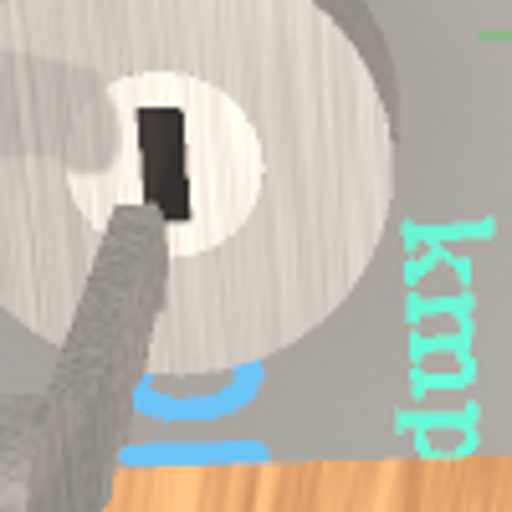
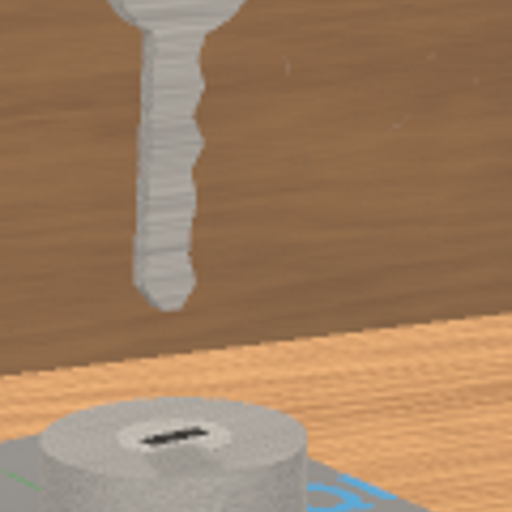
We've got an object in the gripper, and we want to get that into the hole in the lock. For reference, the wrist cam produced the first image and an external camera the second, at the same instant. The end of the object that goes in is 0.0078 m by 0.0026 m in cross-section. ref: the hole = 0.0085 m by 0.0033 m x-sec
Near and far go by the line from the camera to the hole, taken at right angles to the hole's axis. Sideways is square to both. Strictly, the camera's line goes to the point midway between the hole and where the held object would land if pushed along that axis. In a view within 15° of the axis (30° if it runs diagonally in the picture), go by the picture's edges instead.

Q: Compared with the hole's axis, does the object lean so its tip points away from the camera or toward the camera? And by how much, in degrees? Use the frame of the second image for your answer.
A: toward, 1°
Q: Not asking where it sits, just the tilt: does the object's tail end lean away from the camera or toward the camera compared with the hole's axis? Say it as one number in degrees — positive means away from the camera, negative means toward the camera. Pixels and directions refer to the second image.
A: +1
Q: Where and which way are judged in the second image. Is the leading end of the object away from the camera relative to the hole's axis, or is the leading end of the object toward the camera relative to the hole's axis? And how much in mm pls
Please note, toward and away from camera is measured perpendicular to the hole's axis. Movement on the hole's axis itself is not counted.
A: away, 0.5 mm
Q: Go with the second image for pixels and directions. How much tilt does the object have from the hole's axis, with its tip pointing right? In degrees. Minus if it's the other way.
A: -2
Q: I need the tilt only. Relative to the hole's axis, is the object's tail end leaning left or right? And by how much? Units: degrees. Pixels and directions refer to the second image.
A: right, 2°
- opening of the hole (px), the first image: (164, 165)
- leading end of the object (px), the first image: (147, 241)
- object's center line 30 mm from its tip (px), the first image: (72, 473)
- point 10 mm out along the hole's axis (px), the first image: (145, 216)
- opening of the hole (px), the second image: (174, 436)
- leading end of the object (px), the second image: (166, 307)
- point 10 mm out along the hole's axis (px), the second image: (174, 357)
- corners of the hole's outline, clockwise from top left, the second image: (136, 440), (196, 427), (211, 433), (151, 446)
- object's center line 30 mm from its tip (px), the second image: (176, 62)
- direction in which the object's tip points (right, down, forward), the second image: [-0.06, 0.99, 0.15]
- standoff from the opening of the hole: 16.0 mm
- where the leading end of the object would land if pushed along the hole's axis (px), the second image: (165, 435)
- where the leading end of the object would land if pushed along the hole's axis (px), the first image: (177, 157)
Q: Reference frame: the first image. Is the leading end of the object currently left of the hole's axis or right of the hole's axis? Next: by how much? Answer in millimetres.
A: right, 0.7 mm
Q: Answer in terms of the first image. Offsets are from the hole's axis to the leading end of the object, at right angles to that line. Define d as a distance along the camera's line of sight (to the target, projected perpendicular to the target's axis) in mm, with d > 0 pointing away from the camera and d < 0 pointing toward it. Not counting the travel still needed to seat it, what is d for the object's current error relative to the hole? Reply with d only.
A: -0.9
